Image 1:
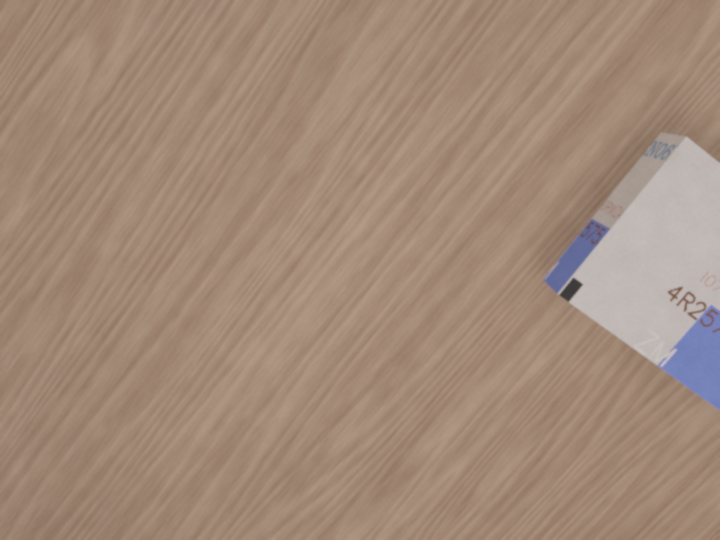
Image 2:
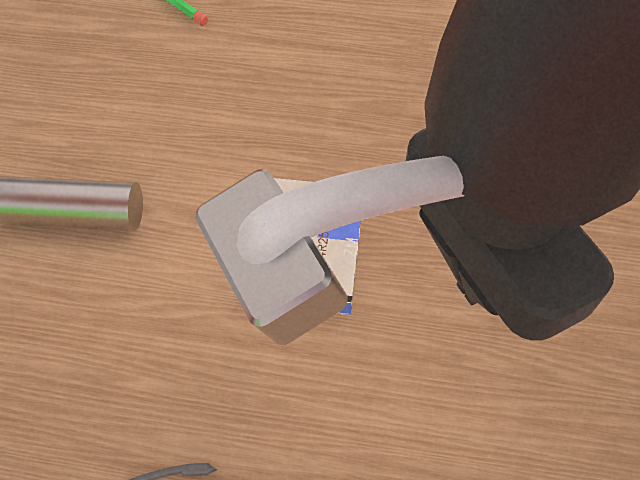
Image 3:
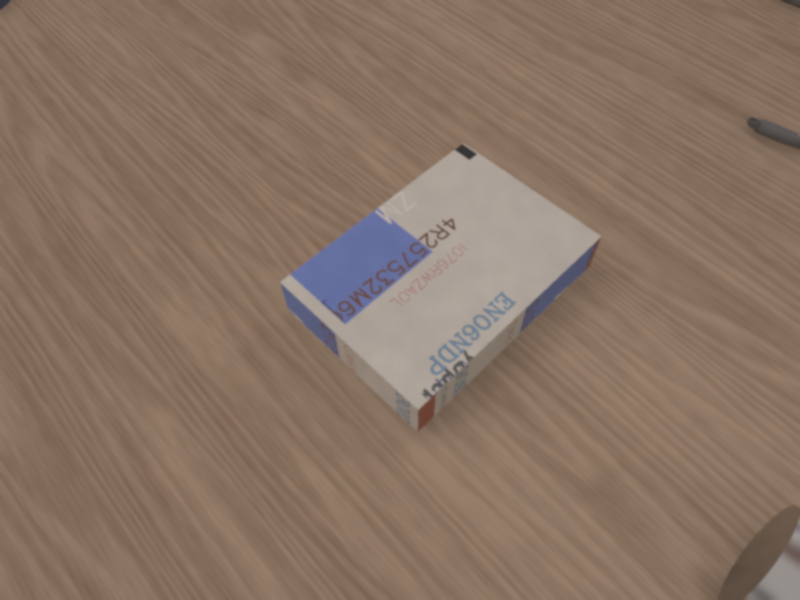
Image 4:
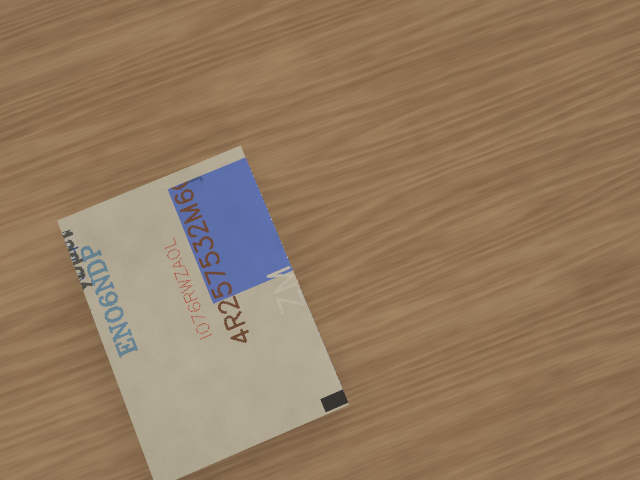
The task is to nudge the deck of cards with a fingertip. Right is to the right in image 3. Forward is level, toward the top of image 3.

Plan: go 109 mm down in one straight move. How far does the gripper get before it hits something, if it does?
All the way
